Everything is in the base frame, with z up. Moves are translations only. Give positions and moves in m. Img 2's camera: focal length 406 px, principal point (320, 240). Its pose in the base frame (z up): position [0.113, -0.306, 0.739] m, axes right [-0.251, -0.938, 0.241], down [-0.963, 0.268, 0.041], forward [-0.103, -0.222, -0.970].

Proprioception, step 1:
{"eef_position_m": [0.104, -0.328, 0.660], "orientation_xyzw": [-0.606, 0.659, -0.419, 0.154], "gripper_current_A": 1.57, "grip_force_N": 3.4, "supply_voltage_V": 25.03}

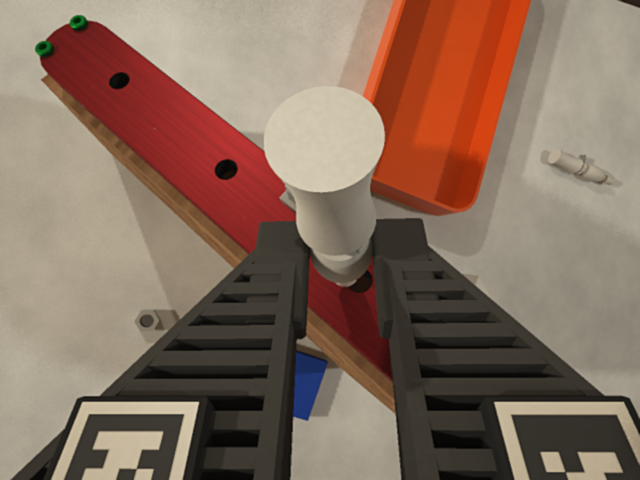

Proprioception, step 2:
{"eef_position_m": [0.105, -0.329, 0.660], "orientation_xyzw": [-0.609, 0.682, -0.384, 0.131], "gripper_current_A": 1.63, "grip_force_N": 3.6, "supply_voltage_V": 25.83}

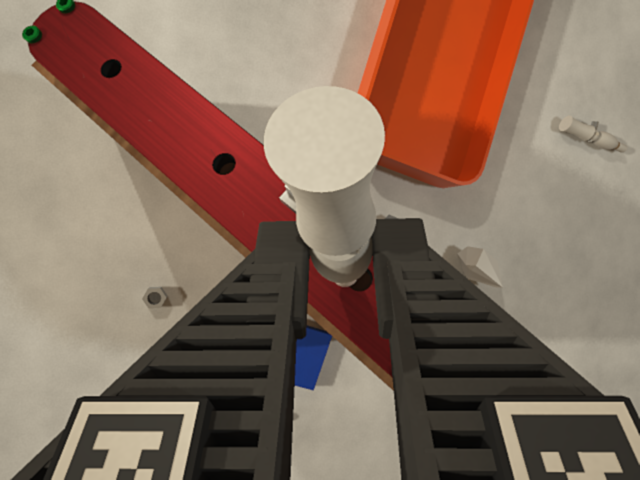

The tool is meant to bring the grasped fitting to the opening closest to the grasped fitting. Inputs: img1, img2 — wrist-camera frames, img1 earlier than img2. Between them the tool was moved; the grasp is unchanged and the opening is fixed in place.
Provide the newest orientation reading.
[-0.609, 0.682, -0.384, 0.131]
